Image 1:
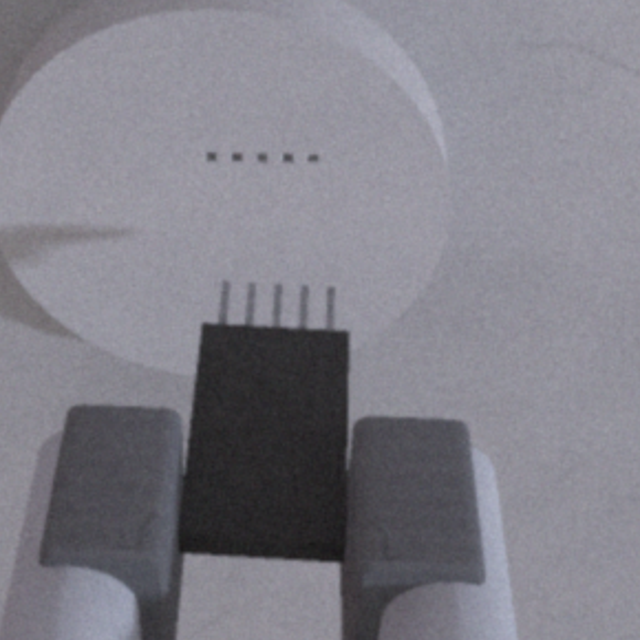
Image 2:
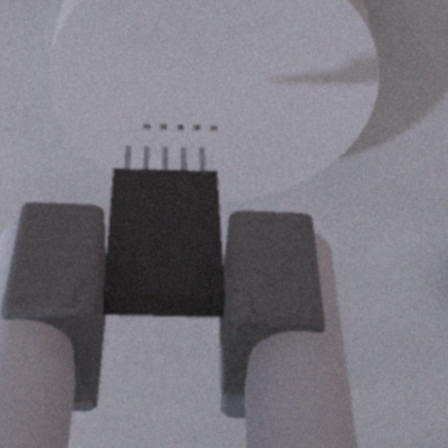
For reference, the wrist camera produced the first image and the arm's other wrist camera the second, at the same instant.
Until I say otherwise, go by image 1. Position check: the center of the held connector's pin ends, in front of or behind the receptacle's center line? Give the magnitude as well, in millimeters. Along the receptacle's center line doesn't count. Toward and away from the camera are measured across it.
behind, 6.7 mm
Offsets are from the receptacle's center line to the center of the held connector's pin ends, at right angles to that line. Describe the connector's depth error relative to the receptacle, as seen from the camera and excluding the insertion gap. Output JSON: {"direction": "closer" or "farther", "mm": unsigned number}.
{"direction": "farther", "mm": 6.7}
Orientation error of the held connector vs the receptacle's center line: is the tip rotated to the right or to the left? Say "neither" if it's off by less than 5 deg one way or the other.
neither
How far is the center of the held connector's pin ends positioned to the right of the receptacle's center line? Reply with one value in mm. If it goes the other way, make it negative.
2.2
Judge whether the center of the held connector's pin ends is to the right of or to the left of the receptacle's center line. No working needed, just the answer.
right
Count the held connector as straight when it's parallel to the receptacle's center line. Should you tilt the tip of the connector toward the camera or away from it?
away
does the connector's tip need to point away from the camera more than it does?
yes
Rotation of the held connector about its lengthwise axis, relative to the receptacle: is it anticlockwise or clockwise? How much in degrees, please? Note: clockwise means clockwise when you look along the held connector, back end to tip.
clockwise, 1.5 deg
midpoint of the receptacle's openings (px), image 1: [261, 158]
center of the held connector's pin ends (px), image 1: [278, 286]
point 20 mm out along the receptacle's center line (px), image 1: [254, 290]
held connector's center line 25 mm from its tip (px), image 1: [264, 506]
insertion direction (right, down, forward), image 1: [0.03, -0.67, 0.74]
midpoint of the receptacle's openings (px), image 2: [180, 127]
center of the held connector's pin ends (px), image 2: [165, 148]
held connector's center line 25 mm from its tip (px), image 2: [164, 280]
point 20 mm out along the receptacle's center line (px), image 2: [178, 227]
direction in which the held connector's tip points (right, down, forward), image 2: [0.01, -0.60, 0.80]
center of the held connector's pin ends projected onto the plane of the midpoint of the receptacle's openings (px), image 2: [167, 93]
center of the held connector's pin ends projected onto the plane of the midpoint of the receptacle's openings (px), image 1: [281, 212]
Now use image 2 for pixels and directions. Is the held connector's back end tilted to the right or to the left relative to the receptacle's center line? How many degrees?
right, 1.3 deg
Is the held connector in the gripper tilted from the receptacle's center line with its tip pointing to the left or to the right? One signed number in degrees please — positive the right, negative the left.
-1.3
